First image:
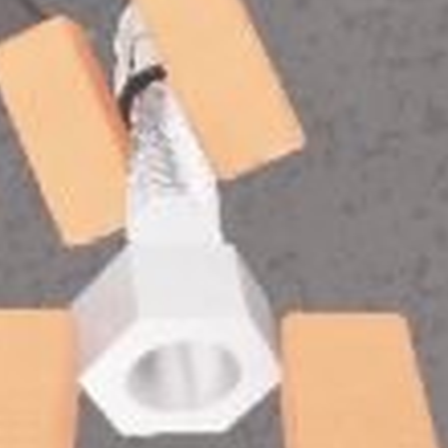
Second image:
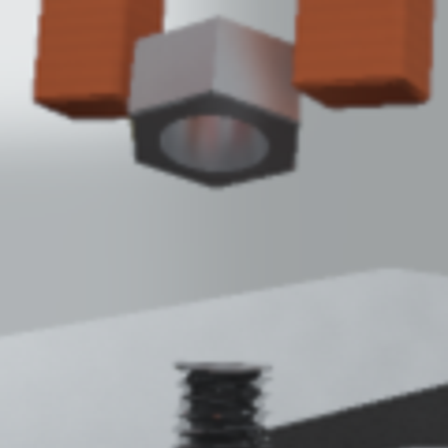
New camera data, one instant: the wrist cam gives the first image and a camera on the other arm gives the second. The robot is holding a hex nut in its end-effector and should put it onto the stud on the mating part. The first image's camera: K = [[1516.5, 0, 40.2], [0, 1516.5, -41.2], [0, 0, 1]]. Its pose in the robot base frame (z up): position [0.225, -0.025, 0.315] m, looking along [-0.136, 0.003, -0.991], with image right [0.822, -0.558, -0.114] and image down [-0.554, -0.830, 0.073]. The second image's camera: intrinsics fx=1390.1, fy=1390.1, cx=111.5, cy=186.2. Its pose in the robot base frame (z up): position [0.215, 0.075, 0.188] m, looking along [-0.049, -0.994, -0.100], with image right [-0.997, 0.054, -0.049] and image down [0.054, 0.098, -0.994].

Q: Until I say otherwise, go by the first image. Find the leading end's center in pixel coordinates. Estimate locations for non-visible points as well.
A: (169, 300)

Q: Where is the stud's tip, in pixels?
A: (174, 238)

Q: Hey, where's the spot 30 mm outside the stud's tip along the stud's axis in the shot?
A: (181, 403)

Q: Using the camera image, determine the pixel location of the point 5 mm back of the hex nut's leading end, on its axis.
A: (177, 345)

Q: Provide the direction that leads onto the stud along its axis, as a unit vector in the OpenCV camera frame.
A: [0.06, -0.30, 0.95]

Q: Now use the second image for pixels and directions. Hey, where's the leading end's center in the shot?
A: (213, 144)

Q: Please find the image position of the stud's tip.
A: (222, 362)

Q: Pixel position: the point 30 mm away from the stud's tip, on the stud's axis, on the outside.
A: (229, 59)

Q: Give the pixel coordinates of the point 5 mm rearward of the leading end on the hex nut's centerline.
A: (217, 100)

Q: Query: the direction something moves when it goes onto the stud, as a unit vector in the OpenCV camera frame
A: [-0.03, 0.99, -0.12]

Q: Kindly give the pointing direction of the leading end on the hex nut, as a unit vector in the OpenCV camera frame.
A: [-0.10, 0.87, -0.47]

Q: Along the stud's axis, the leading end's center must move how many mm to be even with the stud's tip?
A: 20.6 mm

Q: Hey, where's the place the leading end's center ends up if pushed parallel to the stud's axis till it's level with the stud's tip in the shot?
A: (208, 361)

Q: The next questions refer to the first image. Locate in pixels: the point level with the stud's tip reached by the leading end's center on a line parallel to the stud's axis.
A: (166, 199)

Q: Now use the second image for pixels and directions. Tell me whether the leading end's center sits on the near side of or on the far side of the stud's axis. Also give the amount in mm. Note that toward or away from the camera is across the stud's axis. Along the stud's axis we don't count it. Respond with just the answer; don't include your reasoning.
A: Near side, 4.5 mm

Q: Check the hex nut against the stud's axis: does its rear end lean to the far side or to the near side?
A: Far side

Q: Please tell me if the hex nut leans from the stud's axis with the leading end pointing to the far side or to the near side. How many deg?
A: Near side, 22°

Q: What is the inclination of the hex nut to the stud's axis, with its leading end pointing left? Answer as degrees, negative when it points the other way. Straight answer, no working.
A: 3

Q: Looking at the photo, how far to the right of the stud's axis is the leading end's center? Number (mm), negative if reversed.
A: -1.3

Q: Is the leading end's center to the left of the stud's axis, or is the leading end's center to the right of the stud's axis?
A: Left
